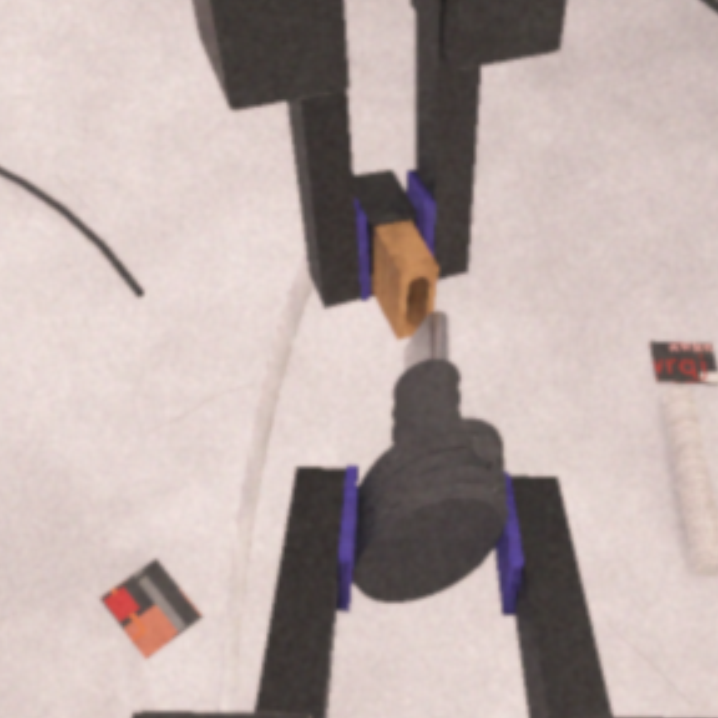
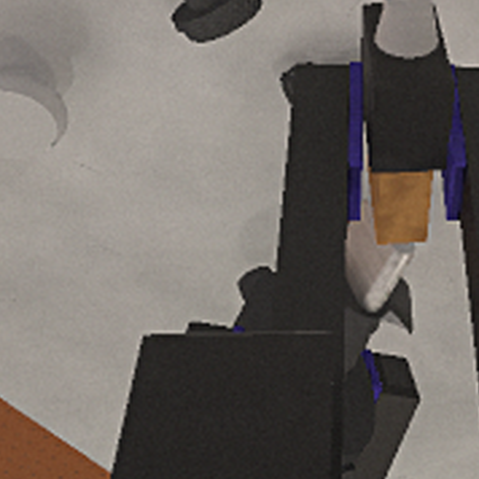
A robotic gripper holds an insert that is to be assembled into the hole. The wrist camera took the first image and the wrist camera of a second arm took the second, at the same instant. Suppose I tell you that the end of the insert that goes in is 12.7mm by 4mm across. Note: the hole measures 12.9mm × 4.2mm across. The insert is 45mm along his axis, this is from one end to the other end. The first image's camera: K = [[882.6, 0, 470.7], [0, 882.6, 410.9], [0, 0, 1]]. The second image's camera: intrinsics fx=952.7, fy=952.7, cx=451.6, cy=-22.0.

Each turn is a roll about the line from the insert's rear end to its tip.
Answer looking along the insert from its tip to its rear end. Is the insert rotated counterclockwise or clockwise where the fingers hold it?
counterclockwise

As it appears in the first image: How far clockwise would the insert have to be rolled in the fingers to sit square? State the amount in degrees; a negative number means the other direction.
-23
